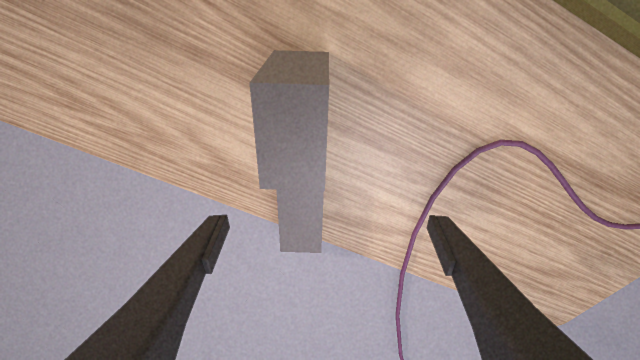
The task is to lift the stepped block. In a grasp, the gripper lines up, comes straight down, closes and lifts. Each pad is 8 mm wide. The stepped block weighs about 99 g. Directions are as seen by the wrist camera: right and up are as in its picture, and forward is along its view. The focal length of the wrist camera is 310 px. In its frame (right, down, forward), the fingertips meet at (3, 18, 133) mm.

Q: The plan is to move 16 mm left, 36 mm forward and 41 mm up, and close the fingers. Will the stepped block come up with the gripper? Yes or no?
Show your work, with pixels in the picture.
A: Open fingertips: (218, 137) and (374, 137)
Their height above the table: 12 mm
Way in: clear.
The fingers overlap it by 47 mm from their tips.
Width at the pads: 27 mm
Once gripped, the pads press on it head-on.
Weight: about 99 g
Center of mass: (298, 149), 1 mm horizontally from the middle of where it's gripped
The pads can hold that.
Answer: Yes
